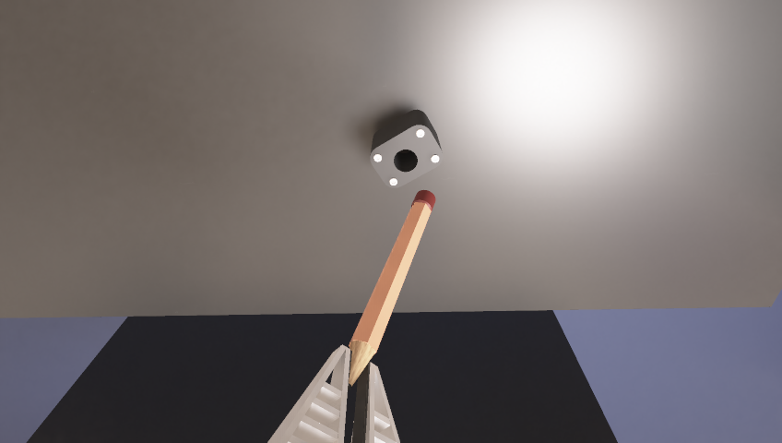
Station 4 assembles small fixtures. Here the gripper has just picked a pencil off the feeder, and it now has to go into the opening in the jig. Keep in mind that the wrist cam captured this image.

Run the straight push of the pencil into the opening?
No. Tilt the pencil's tail end 19° right and 8° to the near side, pivoting on its leading end. Shift the pencil 8.4 mm left and 7.0 mm to the far side. Then guide it straight in.
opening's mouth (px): (405, 160)
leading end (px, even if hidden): (426, 197)
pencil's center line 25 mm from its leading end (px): (411, 232)
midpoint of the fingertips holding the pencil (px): (355, 359)
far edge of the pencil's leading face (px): (427, 203)
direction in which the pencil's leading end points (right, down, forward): [0.30, -0.62, 0.73]
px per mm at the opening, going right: 1.7
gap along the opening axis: 63.8 mm
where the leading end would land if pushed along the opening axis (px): (418, 148)
